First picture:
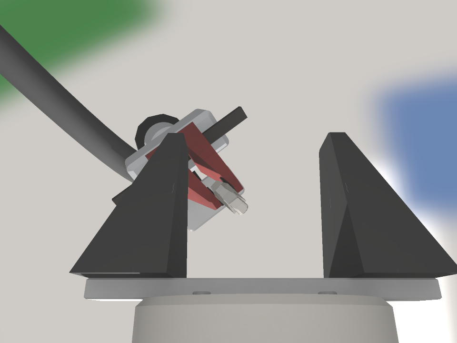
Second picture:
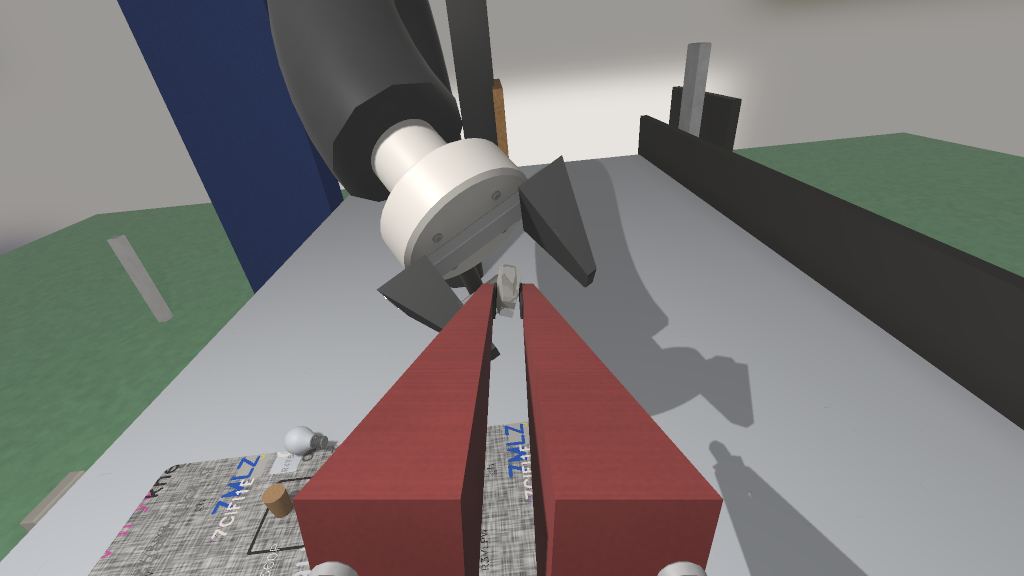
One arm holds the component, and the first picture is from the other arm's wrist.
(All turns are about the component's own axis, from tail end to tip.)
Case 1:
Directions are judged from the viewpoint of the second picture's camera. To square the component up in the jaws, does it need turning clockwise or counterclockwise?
Counterclockwise
